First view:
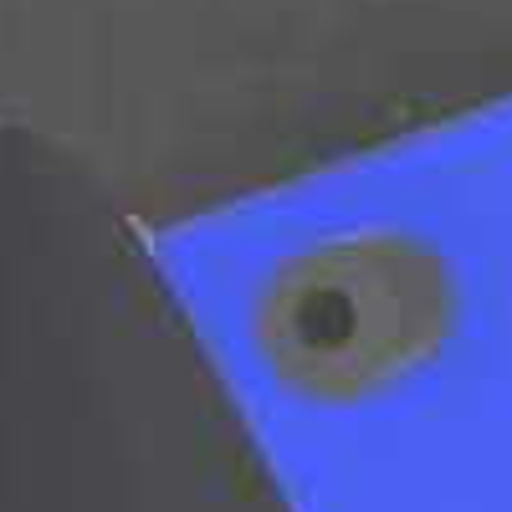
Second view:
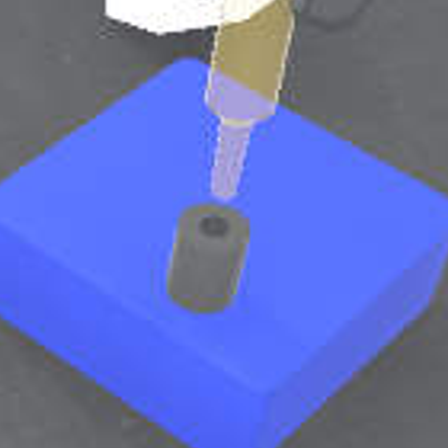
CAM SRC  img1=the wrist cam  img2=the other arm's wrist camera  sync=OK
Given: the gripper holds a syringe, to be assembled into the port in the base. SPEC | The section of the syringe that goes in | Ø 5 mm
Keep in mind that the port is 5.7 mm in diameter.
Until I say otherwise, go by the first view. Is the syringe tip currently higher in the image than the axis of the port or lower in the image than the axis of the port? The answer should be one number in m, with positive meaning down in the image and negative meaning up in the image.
-0.011
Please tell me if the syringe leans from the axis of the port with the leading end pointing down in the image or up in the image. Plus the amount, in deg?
Hard to tell from this view: probably between 24 degrees up and 11 degrees down. A closer look or another angle would help.
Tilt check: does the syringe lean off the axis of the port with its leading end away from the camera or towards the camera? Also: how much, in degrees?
Hard to tell from this view: probably between 15 degrees towards and 21 degrees away. I'd look again from closer, or from another side.
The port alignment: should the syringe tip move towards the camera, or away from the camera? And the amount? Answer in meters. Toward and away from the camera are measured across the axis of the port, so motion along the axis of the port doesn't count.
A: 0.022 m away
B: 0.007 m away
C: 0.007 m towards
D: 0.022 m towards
C
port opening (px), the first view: (324, 319)
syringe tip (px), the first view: (130, 241)
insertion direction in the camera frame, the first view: [0.49, -0.16, 0.86]
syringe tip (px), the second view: (222, 192)
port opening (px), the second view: (214, 226)
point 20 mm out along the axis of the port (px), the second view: (234, 139)
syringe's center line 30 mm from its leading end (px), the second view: (253, 32)
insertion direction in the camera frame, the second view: [-0.03, 0.63, 0.77]
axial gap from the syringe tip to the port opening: 0.019 m
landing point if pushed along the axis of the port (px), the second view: (204, 273)
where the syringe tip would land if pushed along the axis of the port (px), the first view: (220, 221)
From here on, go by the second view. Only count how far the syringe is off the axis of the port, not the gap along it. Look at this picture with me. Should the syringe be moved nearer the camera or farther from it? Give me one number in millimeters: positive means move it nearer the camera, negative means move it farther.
-13 mm
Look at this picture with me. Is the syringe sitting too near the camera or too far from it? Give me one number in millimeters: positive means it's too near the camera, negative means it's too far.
+13 mm
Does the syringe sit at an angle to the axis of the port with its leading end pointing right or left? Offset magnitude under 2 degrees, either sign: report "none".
none
